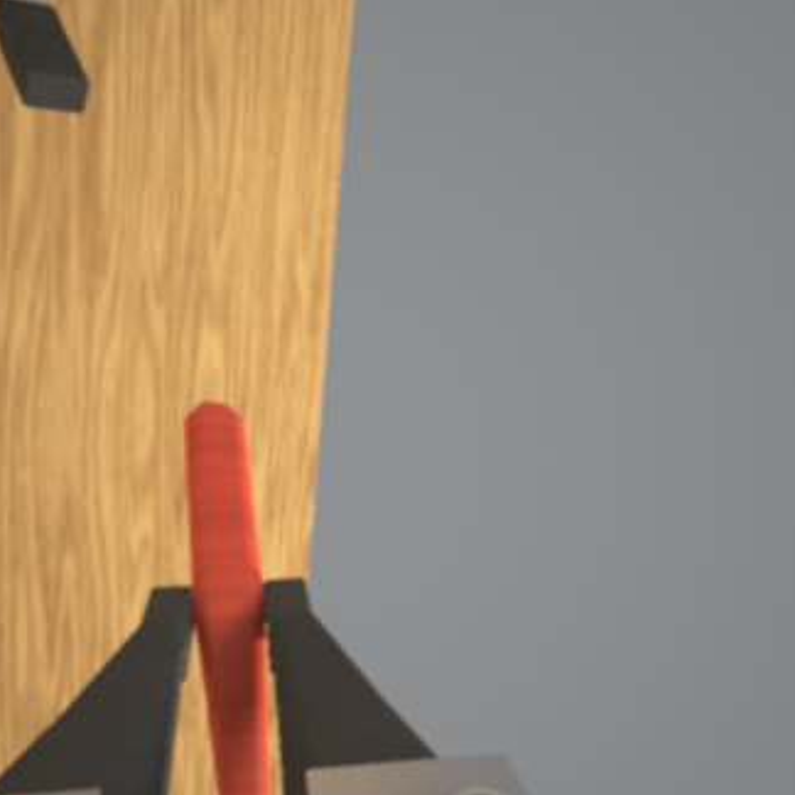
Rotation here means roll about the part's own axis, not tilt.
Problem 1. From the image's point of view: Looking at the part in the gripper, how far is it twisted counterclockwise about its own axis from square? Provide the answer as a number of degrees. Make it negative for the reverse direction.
-16

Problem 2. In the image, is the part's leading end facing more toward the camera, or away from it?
away
